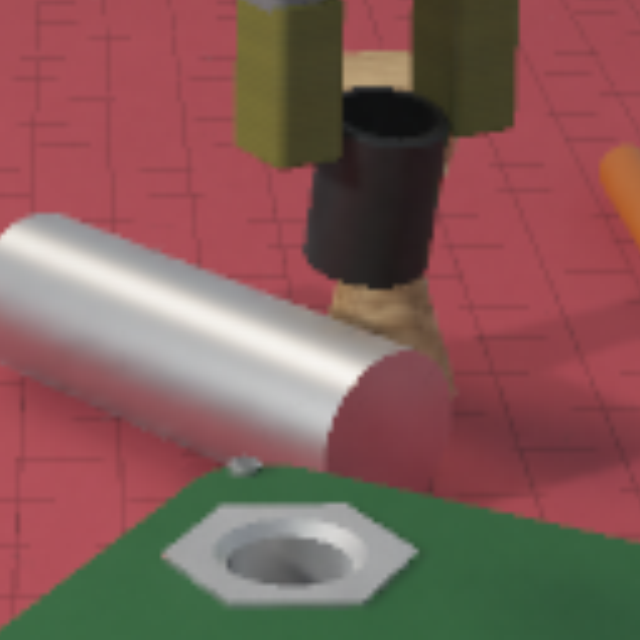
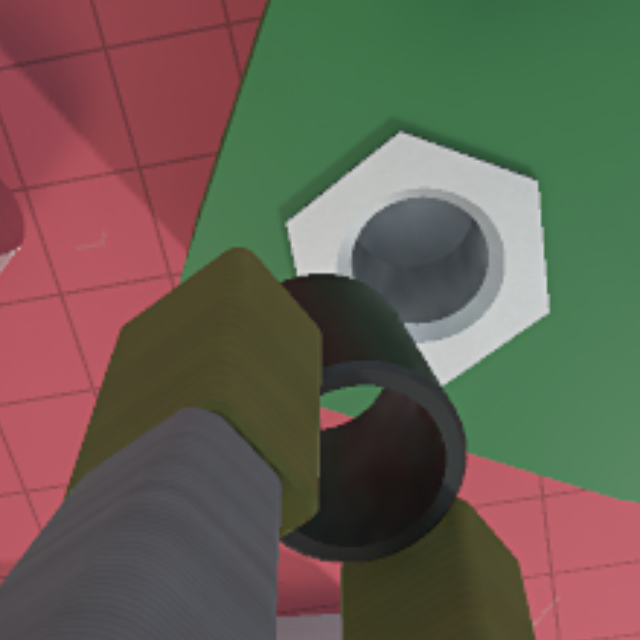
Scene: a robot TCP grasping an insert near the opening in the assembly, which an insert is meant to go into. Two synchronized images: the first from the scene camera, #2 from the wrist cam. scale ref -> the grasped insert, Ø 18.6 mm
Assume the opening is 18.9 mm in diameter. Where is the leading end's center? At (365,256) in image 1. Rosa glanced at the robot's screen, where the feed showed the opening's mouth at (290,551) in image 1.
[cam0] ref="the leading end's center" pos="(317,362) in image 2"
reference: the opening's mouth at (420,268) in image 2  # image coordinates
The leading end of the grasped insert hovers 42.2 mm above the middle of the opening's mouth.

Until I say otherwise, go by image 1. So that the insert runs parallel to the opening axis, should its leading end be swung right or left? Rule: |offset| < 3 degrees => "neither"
right
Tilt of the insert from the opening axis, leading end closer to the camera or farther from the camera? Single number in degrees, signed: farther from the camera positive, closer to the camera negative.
9
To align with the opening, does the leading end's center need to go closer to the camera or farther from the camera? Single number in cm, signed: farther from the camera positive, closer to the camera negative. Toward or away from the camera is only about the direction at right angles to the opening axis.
-1.24
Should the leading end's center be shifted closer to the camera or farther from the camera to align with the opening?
closer
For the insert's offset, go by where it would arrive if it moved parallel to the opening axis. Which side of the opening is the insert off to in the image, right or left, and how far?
Right, 10.4 mm
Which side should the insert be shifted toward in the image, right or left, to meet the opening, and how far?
Left, 10.4 mm
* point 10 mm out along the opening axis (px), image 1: (290,490)
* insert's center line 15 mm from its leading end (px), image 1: (378,166)
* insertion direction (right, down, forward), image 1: [0.01, 0.93, 0.37]
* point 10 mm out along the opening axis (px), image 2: (425,301)
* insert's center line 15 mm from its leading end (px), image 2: (341,425)
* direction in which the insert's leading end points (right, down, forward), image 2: [-0.15, -0.40, 0.90]
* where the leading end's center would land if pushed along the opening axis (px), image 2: (321,204)
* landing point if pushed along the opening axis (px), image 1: (359,517)
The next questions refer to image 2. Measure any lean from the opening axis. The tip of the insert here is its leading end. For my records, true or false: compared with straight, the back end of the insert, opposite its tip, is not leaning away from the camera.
True
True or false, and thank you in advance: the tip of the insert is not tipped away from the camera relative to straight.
False
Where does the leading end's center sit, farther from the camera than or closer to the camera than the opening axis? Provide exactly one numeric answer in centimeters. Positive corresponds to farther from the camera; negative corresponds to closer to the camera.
-1.03
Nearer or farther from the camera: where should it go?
farther
